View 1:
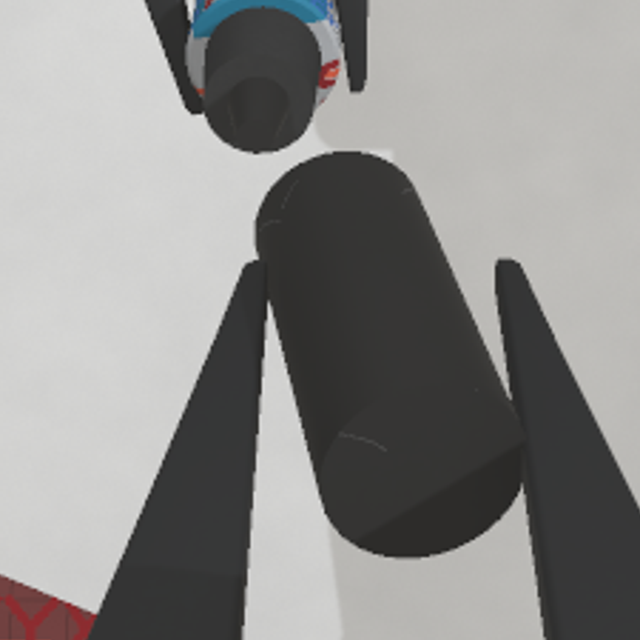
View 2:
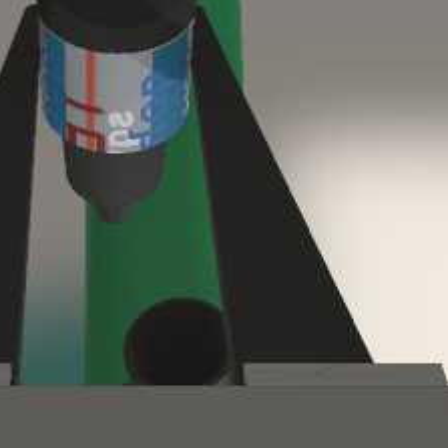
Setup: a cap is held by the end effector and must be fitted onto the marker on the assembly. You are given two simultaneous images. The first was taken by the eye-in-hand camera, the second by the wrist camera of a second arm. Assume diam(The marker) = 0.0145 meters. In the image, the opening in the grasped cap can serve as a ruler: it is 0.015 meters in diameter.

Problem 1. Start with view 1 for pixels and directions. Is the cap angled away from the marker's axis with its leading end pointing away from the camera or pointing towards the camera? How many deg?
Away, 1 degree
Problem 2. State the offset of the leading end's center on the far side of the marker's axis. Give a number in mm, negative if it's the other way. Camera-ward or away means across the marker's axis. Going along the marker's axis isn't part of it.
-4.2
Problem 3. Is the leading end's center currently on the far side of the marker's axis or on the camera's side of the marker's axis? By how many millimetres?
Camera's side, 4.2 mm
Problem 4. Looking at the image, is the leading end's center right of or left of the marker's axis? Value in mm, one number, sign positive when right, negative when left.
9.3
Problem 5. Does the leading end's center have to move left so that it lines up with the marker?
Yes
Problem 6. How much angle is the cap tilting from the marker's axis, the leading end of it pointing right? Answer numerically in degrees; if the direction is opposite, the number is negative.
-10
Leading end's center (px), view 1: (338, 225)
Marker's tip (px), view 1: (255, 136)
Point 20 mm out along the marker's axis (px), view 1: (245, 228)
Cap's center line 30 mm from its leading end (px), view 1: (402, 407)
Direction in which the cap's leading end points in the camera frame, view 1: [-0.21, -0.42, 0.88]
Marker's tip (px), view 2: (113, 211)
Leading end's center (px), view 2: (179, 344)
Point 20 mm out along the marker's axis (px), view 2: (111, 307)
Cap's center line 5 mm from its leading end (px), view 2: (183, 365)
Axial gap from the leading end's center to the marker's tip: 25.5 mm
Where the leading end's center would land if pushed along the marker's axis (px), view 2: (186, 224)
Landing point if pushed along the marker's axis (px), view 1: (339, 107)
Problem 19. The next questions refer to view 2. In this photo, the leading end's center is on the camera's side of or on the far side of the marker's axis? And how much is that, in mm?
Camera's side, 1.5 mm
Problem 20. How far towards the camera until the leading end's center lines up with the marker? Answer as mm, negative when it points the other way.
-1.5
